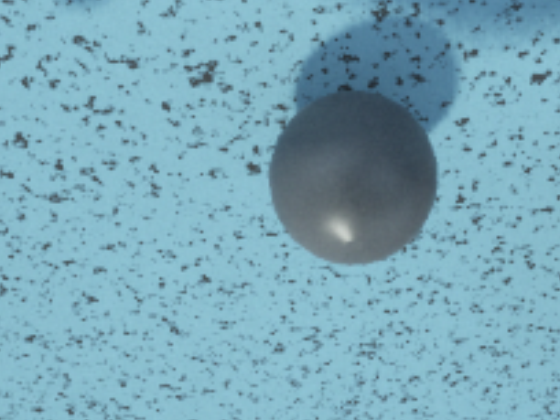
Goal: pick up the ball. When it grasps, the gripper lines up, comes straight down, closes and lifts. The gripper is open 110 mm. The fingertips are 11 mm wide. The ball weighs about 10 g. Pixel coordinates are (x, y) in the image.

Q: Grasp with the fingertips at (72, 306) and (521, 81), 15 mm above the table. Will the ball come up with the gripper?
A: Yes
